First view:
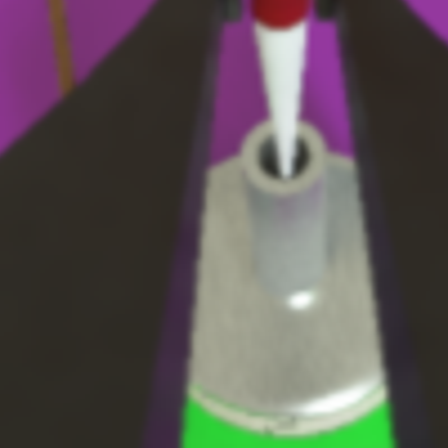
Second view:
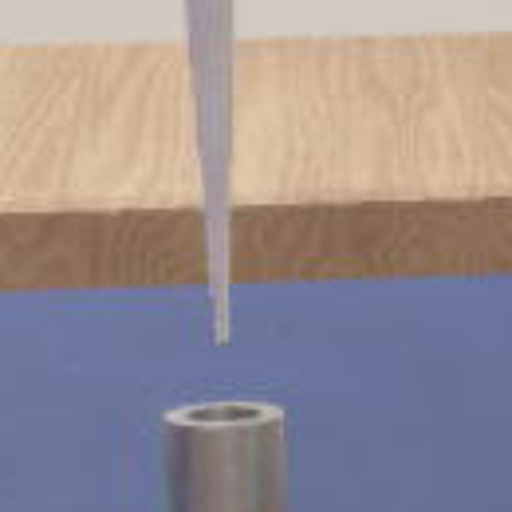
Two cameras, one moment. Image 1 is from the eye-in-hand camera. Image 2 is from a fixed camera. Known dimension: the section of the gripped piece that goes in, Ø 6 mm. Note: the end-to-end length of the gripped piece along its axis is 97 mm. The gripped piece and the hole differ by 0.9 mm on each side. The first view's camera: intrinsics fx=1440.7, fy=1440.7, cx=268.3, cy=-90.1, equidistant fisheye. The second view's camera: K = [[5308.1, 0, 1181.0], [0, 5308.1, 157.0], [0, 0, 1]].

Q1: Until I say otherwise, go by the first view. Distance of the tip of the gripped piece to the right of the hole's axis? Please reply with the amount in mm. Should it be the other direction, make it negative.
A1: 0.3
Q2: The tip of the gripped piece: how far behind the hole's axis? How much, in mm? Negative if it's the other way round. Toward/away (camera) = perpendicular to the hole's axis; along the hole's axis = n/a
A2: -5.7
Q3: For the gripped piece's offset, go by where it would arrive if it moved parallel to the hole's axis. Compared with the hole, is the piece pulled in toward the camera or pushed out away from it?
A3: Pulled in
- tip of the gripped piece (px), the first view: (286, 172)
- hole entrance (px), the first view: (283, 155)
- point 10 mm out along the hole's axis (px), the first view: (282, 124)
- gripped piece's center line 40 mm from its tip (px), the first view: (280, 25)
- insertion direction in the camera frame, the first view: [0.03, 0.57, 0.82]
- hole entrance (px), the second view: (223, 414)
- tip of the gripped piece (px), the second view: (221, 340)
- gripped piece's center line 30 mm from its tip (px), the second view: (211, 53)
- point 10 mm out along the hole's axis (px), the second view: (220, 318)
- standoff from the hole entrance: 6.6 mm
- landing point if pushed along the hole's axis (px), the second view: (224, 403)
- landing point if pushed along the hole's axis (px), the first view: (287, 192)
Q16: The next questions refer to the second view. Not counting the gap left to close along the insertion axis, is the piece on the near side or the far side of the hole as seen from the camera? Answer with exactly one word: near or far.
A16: far
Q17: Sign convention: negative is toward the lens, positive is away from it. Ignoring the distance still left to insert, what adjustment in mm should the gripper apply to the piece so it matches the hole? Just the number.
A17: -5.7
